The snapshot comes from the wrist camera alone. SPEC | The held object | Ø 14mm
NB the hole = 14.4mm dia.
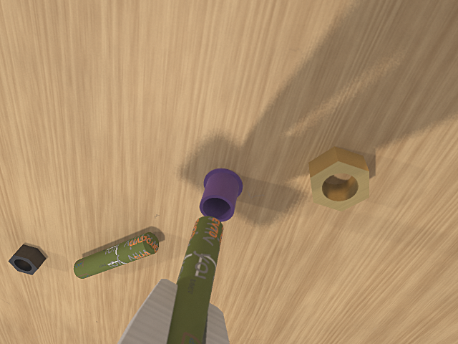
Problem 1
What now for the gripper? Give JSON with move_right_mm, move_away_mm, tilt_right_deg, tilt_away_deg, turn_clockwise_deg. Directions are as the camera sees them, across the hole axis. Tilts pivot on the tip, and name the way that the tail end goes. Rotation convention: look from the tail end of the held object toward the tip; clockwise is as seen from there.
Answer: {"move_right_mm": 1.3, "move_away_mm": -3.3, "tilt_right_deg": -1, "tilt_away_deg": 3, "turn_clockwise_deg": 0}
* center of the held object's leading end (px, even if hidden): x=209, y=224
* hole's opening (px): x=216, y=208
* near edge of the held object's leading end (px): x=211, y=217
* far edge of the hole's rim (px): x=213, y=218
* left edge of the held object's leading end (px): x=199, y=222
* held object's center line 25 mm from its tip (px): x=199, y=264
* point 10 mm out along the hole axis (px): x=212, y=222
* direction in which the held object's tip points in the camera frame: [0.12, -0.53, 0.84]
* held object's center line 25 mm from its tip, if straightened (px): x=198, y=266
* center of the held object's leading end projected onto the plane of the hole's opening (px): x=213, y=212
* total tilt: 3 degrees
